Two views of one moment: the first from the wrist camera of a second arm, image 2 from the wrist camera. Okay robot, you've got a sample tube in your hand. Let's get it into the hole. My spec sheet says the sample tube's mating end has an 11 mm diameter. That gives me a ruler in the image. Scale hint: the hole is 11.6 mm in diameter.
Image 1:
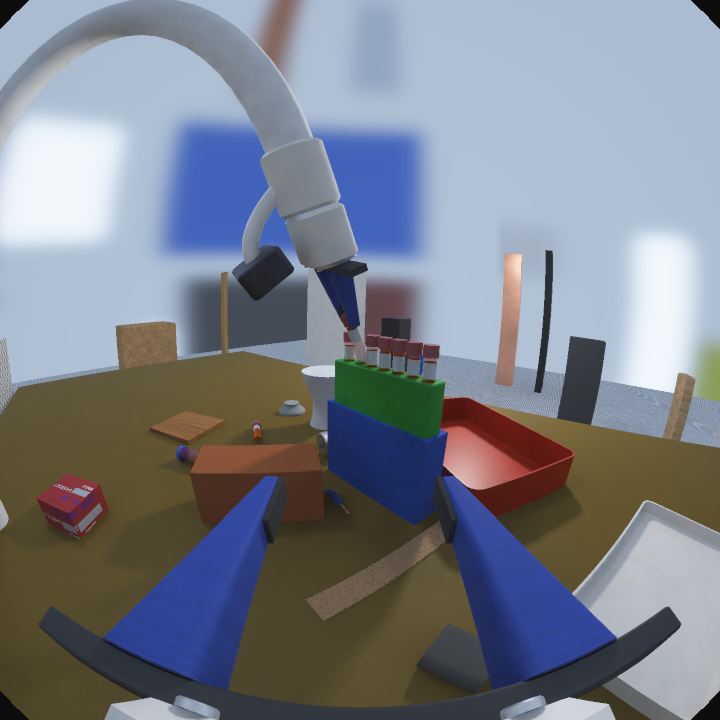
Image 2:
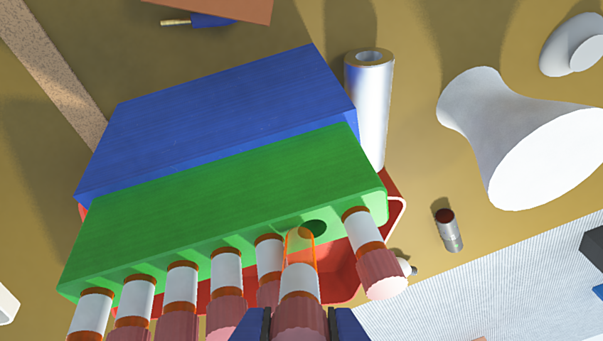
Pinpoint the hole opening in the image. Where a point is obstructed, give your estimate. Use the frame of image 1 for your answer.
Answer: (360, 363)

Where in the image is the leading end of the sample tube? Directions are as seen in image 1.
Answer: (363, 361)

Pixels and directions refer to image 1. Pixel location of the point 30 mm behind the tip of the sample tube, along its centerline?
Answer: (355, 337)

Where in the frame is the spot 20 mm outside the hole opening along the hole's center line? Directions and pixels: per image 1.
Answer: (360, 344)

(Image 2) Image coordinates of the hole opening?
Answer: (312, 229)

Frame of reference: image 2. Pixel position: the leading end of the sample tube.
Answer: (299, 239)

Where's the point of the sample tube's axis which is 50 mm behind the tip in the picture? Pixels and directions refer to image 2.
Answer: (299, 336)

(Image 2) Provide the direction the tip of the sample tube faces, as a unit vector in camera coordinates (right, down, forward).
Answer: [0.00, -0.25, 0.97]

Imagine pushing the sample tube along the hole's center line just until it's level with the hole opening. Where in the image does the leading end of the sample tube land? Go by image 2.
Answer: (298, 233)

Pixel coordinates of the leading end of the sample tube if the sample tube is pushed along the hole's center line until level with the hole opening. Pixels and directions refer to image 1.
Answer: (363, 364)

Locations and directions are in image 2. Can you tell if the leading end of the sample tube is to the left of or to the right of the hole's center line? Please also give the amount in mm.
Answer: left, 5.7 mm

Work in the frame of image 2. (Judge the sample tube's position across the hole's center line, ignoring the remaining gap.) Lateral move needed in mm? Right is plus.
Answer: 5.7 mm

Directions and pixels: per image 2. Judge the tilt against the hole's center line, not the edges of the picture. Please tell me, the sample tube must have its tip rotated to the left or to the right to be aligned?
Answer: To the left.

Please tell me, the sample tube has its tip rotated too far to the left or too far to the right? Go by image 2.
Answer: Too far to the right.

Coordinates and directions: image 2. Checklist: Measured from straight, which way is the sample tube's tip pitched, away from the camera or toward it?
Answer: The tip is pitched 28° away from the camera.

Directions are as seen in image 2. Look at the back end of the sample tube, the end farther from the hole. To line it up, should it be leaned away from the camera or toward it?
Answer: Away

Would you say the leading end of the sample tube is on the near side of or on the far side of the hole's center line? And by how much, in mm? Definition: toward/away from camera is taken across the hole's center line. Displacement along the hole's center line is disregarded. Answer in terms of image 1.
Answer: near side, 4.1 mm
